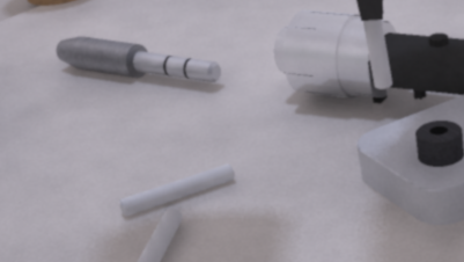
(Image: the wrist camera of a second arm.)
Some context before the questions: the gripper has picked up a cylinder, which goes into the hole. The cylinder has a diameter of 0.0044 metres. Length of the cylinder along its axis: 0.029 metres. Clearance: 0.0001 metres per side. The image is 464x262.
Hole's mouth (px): x=438, y=130
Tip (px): x=383, y=86
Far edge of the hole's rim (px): x=438, y=126
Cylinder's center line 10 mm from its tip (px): x=377, y=48
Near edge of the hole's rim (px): x=439, y=134
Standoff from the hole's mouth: 8 mm
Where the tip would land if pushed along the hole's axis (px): x=387, y=117
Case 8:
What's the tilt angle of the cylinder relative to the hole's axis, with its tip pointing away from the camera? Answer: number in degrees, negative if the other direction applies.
0
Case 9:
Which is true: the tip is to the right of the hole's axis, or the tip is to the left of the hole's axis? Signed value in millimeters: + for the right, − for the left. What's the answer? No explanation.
-12
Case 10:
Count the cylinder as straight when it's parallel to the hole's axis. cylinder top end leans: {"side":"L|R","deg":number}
{"side":"L","deg":3}
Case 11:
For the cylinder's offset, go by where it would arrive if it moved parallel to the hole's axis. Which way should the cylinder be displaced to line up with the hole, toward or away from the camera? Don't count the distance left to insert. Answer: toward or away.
toward
